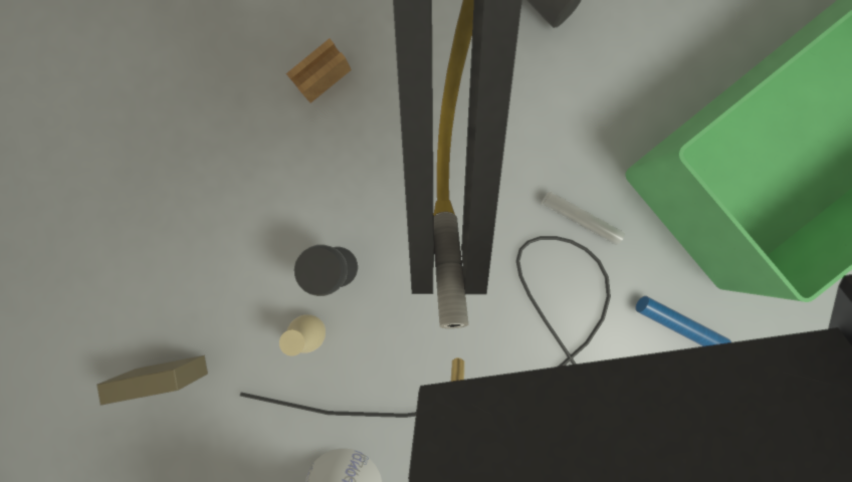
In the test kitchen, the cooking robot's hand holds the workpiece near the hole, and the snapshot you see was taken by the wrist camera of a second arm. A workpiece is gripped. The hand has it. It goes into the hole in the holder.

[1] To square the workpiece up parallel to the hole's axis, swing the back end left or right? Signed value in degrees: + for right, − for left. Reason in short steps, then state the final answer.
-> Tip at [458, 359]
10 mm back along its center line: [456, 392]
If it were straight, that would be at [461, 395]
The difference has a component of 4.6 px left
At about 3.45 px/mm, that's 4.6 / 3.45 = 1.3 mm
Its back end leans asin(1.3 / 10) = 7° that way, so its tip points right
Answer: 7
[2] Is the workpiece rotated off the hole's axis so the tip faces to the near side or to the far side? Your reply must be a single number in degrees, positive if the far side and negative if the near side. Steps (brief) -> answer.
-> If it were straight, the workpiece would be seen about 83° from end-on
It's seen about 65° from end-on
Its back end leans 83 - 65 = 18° to the near side, so its tip points to the far side
Answer: 18
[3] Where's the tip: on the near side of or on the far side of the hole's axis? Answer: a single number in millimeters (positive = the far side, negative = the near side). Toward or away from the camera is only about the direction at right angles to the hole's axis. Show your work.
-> Tip at [458, 359], hole at [454, 325]
Gap along the axis ≈ 9.7 mm
Pushed straight in, it lands at [455, 327]
Its miss has a component of 2.3 px to the far side
Scale that way ≈ 0.68 px/mm
Offset = 2.3 / 0.68 = 3.4 mm
Answer: 3.4
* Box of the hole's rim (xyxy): [447, 323, 461, 327]
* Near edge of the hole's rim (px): [454, 324]
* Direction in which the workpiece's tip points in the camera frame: [0.11, -0.73, 0.67]
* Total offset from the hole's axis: 3.4 mm
